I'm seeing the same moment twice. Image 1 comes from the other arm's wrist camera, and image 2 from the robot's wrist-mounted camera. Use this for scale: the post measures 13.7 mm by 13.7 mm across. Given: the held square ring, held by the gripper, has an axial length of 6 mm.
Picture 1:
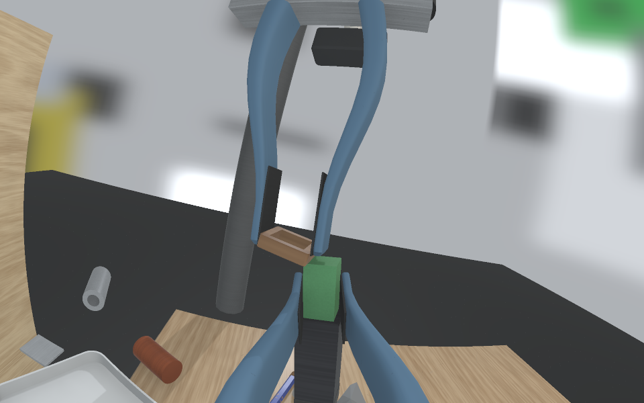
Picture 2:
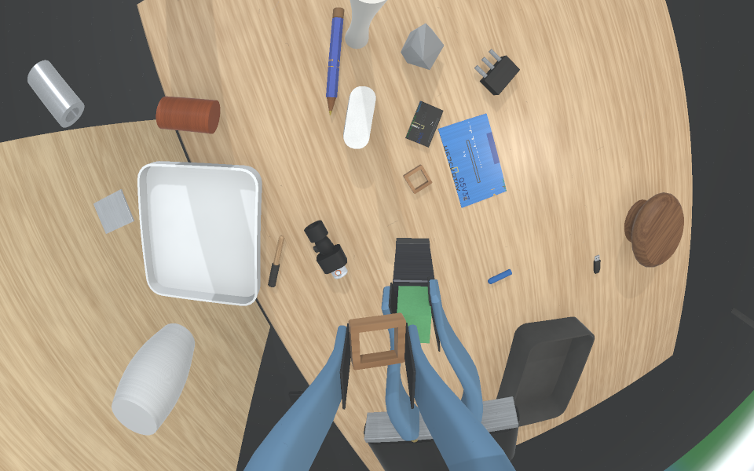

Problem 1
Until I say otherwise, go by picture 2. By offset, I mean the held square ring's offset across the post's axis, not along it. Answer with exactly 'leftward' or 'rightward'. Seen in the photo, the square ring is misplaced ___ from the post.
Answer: leftward
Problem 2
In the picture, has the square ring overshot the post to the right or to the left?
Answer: It has overshot to the left.
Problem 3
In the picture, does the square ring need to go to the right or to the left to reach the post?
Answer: It needs to go to the right.
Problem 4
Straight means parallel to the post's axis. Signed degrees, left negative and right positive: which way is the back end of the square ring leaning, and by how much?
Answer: +17°
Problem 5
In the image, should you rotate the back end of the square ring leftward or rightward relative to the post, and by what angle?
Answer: Leftward, 17°
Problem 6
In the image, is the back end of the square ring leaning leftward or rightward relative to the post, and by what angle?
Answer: Rightward, 17°
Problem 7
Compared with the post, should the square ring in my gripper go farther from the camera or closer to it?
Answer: It should go closer to the camera.
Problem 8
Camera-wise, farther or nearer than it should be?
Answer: Farther
